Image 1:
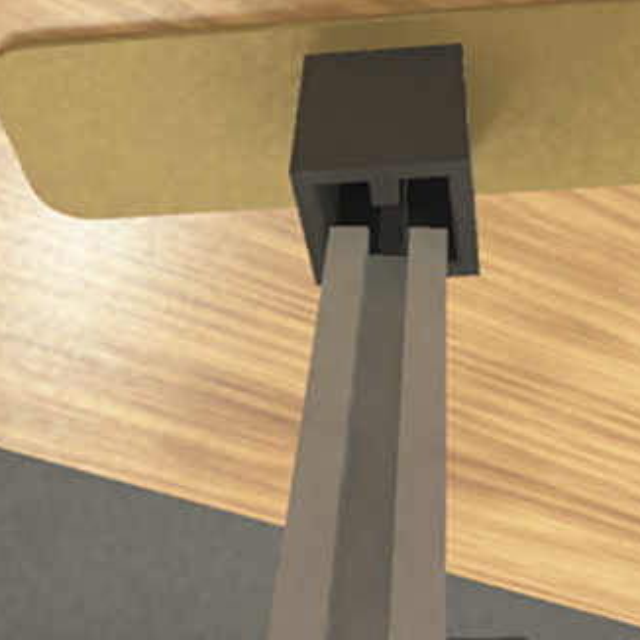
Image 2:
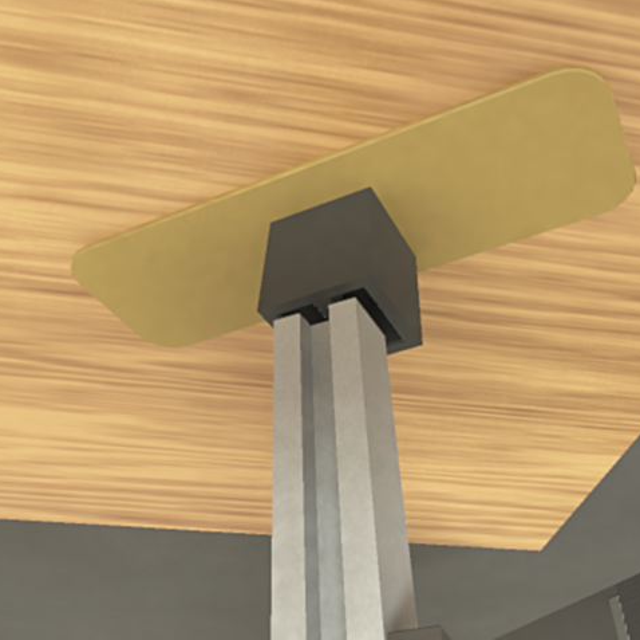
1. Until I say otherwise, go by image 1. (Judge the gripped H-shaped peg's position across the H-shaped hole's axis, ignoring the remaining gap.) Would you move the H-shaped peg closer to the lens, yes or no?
Yes
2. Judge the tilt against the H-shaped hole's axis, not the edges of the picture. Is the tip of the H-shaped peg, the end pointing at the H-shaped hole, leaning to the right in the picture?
Yes
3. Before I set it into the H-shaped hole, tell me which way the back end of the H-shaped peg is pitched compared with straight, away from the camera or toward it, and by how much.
Toward the camera by 8°
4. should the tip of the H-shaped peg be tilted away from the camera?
no
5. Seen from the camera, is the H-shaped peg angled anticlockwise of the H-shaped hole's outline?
No
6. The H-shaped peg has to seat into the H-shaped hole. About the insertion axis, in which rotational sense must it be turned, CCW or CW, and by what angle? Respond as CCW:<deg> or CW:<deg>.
CCW:5
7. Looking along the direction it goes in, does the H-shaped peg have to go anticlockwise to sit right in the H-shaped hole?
Yes
